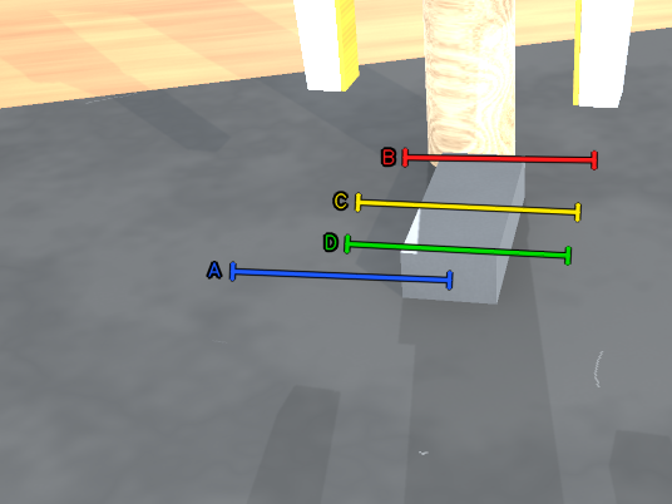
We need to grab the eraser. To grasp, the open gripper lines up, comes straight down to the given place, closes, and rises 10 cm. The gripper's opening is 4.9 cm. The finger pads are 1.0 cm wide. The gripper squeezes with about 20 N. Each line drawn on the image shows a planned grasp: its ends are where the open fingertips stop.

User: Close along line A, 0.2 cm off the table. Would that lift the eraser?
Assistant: No.
